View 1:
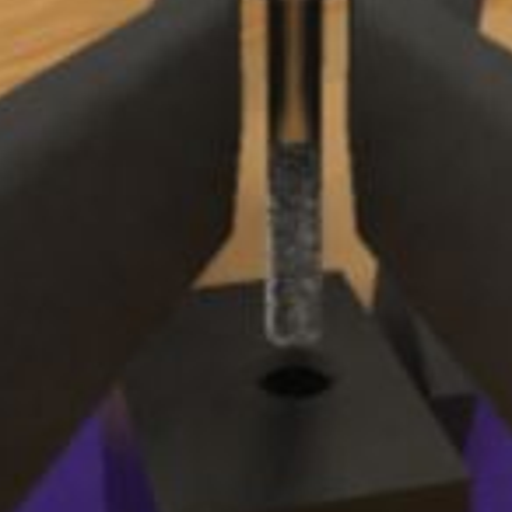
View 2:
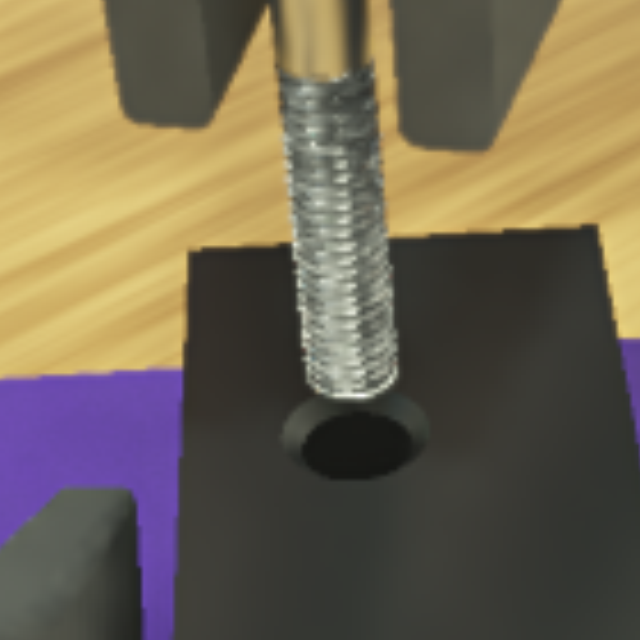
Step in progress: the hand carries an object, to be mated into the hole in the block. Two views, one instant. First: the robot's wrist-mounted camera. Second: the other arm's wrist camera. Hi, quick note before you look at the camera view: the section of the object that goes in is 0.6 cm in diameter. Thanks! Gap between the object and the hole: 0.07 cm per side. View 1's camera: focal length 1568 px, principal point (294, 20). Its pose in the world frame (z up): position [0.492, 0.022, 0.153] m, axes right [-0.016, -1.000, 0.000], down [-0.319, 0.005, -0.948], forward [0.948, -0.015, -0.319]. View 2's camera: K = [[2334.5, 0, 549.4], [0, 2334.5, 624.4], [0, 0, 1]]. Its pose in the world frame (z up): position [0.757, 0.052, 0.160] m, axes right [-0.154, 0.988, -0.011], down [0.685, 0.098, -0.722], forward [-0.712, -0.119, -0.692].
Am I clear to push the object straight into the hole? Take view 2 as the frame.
Yes. It's lined up and straight, so guide it straight in.
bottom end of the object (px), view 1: (294, 334)
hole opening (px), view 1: (295, 373)
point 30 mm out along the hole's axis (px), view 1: (295, 116)
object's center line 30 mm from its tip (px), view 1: (294, 71)
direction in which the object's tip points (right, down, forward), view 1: [0.00, 0.95, 0.32]
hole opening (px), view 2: (356, 432)
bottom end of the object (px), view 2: (352, 374)
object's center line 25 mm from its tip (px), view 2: (322, 28)
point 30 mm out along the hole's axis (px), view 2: (320, 25)
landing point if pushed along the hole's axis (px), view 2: (357, 432)
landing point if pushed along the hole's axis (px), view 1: (294, 373)
